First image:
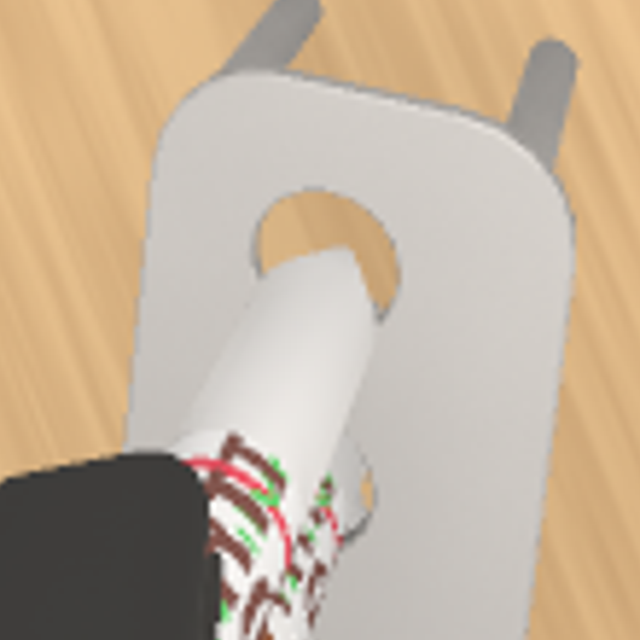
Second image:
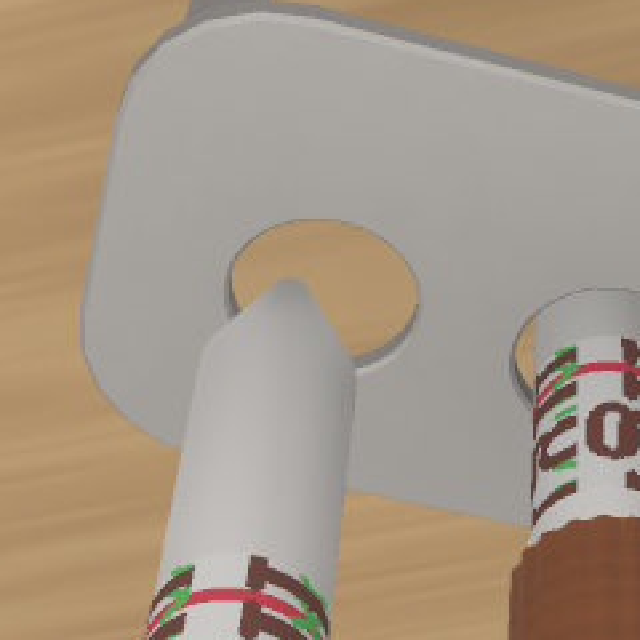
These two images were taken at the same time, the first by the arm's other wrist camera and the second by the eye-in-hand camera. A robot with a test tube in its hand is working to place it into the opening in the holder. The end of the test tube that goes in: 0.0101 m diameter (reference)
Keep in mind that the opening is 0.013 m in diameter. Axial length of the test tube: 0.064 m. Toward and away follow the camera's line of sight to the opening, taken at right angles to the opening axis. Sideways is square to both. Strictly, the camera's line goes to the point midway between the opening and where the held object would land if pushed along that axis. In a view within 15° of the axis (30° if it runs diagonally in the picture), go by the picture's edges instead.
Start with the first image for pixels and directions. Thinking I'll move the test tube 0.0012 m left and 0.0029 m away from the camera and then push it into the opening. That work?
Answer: Yes. It's already straight, so go ahead.
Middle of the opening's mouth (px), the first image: [323, 266]
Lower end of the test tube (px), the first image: [341, 261]
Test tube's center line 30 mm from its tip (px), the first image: [233, 493]
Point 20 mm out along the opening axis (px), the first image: [256, 404]
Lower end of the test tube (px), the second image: [290, 293]
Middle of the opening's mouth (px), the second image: [323, 300]
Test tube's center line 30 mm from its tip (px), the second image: [243, 602]
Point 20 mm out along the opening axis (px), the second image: [297, 492]
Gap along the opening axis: 0.0027 m
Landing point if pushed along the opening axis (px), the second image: [294, 269]
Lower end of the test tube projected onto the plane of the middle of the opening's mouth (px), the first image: [349, 245]

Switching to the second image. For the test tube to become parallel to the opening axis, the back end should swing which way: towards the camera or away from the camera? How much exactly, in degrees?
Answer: 0.0 deg
